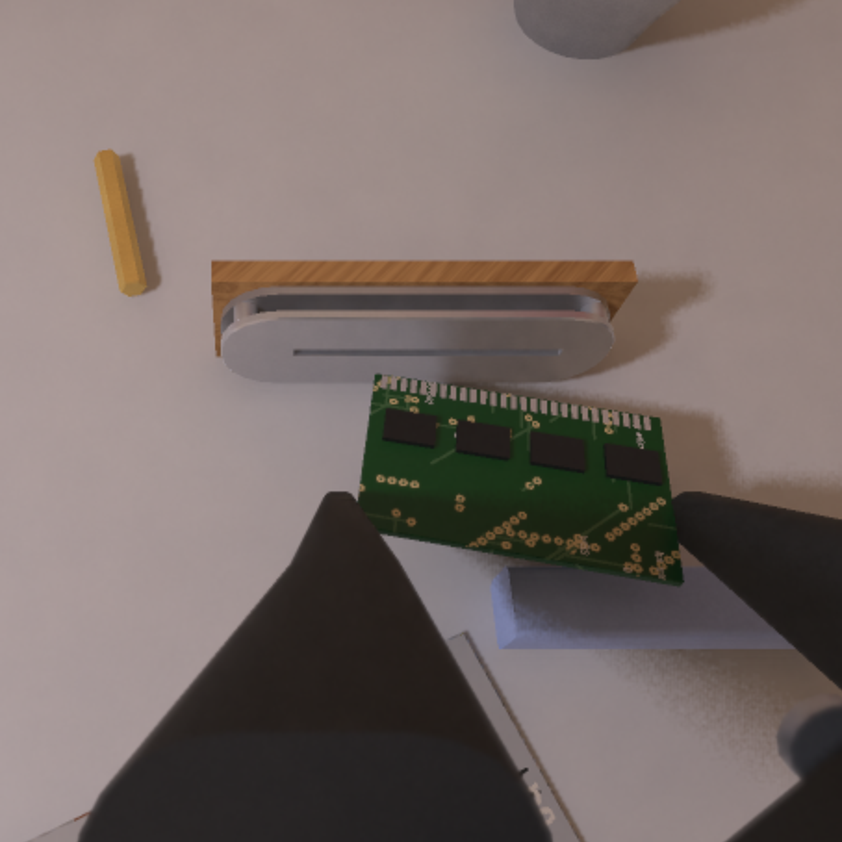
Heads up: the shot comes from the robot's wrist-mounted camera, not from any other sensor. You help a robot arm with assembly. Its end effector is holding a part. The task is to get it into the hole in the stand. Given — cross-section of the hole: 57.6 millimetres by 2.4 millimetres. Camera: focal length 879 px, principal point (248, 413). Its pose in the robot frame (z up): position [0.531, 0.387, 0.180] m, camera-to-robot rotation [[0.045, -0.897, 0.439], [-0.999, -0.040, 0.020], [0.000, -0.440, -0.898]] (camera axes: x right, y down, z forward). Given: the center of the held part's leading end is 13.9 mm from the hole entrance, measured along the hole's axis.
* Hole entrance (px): (427, 353)
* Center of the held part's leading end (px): (514, 397)
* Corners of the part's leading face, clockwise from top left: (379, 373), (655, 416), (652, 421), (378, 378)
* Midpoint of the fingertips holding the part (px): (511, 514)
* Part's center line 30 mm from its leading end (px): (514, 518)
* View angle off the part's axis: 47°
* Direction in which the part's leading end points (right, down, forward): [0.19, -0.75, 0.64]
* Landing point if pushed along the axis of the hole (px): (505, 338)
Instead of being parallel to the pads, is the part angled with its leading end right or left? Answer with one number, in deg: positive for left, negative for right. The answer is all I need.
-11
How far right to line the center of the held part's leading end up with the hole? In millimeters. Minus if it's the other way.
-16
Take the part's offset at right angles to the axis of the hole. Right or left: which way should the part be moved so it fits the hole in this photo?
left
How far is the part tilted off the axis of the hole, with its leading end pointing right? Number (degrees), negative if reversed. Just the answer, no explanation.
7
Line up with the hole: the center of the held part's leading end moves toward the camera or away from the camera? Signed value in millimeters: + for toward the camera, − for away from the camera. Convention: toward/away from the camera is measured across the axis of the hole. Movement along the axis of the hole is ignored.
-2
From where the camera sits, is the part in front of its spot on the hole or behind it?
in front
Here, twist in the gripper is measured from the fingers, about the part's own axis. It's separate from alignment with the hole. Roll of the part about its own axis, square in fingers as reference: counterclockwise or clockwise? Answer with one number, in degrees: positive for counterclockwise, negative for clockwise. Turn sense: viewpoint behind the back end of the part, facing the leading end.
-1
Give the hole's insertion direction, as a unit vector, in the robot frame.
[1.00, 0.04, 0.00]
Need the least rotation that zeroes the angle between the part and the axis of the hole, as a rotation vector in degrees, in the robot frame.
[1, -14, 11]
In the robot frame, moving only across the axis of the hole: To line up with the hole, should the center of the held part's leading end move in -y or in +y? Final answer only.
+y
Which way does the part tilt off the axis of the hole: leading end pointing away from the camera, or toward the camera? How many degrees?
Away, 17°
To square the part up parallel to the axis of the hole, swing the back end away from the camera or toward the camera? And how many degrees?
Away, 17°
